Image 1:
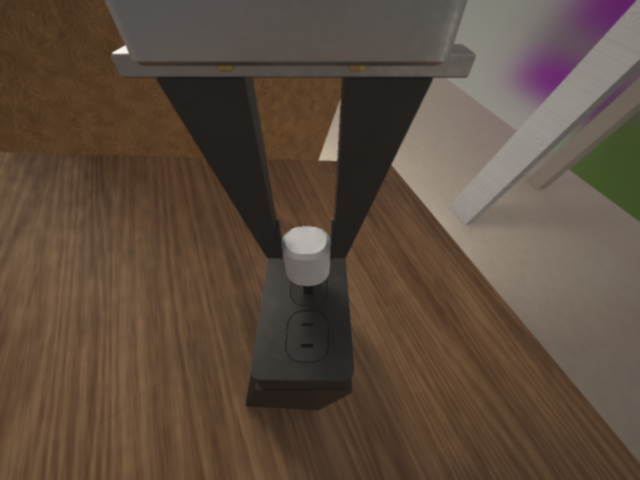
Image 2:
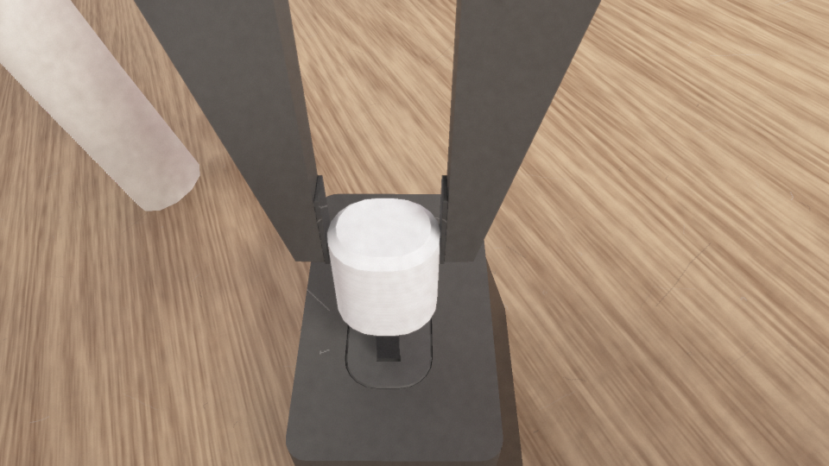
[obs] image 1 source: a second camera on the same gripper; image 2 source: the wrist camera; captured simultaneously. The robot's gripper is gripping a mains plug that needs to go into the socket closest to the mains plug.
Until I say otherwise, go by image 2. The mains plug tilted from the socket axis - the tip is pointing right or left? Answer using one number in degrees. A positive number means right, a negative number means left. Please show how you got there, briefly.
Tip at [389, 337]
30 mm back along its center line: [385, 273]
If it were straight, that would be at [385, 277]
The difference has a component of 0.7 px right
At about 3.94 px/mm, that's 0.7 / 3.94 = 0.2 mm
Its rear end leans asin(0.2 / 30) = 0° that way
Answer: 0
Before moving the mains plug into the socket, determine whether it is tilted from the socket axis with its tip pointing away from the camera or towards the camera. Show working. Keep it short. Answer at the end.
Tip at [389, 337]
30 mm back along its center line: [385, 273]
If it were straight, that would be at [385, 277]
The difference has a component of 3.6 px away from the camera
At about 3.18 px/mm, that's 3.6 / 3.18 = 1.1 mm
Its rear end leans asin(1.1 / 30) = 2° that way, so its tip points towards the camera
Answer: towards
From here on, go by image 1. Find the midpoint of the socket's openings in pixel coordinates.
[309, 285]
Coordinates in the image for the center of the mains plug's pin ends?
[309, 284]
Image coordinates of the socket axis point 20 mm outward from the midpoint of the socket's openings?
[308, 267]
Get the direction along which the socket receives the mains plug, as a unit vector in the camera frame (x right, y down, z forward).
[0.00, 0.65, 0.76]
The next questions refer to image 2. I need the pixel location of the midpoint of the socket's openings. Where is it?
[389, 338]
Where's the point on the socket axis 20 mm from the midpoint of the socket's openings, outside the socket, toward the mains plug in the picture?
[387, 300]
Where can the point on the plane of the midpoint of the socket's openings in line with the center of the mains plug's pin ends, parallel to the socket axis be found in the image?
[389, 338]
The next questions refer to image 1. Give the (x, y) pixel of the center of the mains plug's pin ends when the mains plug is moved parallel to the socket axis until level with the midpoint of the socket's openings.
[309, 285]
